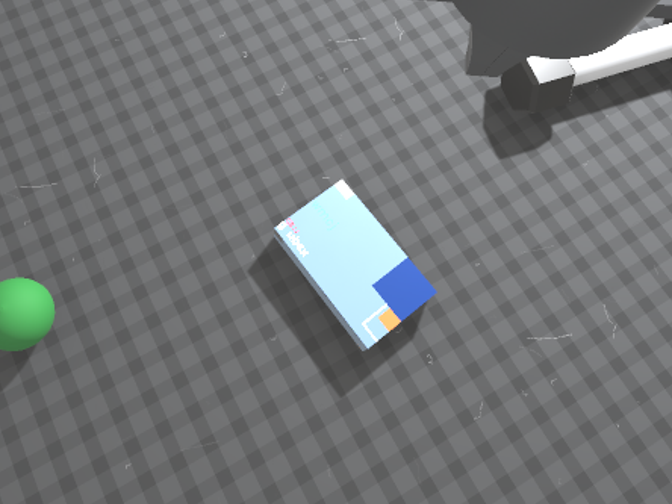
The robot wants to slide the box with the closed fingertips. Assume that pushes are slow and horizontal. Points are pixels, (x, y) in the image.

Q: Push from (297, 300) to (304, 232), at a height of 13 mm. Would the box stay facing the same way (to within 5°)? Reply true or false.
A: false

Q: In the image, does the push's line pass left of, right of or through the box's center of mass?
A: Left of it

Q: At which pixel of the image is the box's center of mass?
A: (352, 263)

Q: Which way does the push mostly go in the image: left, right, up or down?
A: up
